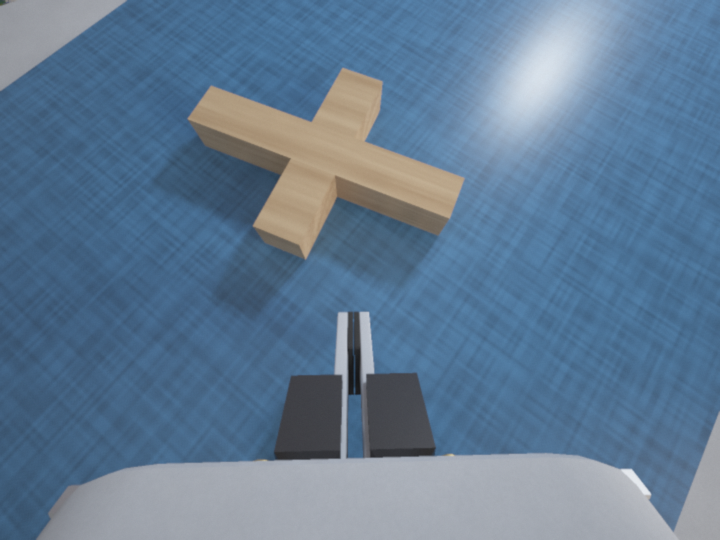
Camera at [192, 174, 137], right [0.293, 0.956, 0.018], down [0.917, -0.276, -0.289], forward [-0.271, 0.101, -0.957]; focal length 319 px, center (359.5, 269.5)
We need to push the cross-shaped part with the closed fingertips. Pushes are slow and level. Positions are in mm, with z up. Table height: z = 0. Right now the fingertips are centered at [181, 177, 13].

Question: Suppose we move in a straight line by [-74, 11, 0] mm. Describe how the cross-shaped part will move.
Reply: It slides along with almost no turn.

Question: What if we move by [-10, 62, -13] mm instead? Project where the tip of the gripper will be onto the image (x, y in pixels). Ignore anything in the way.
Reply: [478, 273]

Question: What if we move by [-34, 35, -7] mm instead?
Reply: [407, 237]
